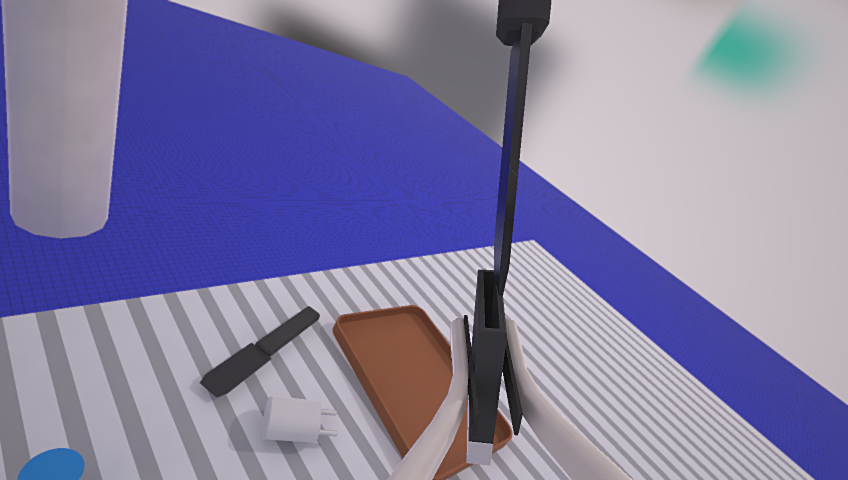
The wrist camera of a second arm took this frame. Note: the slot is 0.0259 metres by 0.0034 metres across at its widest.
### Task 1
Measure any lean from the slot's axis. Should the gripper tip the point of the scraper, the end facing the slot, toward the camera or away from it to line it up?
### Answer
Away from it
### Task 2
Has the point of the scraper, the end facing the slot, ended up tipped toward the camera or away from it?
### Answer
Toward the camera
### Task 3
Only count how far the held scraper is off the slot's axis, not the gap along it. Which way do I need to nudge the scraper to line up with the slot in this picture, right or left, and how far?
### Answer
Left, 2 mm
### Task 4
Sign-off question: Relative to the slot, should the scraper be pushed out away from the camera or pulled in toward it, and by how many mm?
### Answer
In toward the camera, 2 mm
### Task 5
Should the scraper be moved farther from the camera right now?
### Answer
No
